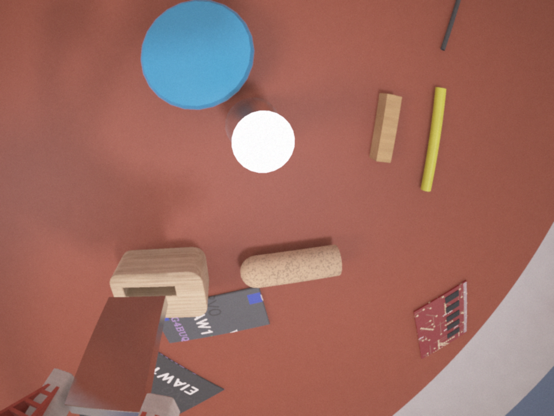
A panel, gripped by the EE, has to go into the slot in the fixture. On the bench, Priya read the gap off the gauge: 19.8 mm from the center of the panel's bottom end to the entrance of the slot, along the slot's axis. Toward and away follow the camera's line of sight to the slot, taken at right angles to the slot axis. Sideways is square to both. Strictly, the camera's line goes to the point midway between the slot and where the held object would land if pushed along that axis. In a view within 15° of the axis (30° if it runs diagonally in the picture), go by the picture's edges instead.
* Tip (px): (137, 301)
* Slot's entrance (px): (149, 292)
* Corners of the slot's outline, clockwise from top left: (122, 288), (174, 286), (176, 295), (125, 297)
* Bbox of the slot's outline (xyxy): [122, 286, 176, 297]
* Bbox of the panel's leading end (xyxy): [108, 295, 168, 305]
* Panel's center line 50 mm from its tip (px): (112, 382)
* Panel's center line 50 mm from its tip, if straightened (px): (112, 382)
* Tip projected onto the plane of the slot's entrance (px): (146, 278)

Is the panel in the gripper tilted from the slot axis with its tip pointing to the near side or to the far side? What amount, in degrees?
0.0°

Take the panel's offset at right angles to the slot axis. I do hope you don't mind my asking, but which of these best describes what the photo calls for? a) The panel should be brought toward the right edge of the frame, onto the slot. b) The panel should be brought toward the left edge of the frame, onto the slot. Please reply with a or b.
a

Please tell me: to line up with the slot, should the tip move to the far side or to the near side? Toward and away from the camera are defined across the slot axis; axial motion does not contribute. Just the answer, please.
Far side

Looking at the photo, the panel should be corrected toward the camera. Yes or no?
No
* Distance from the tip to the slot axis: 0.95 cm
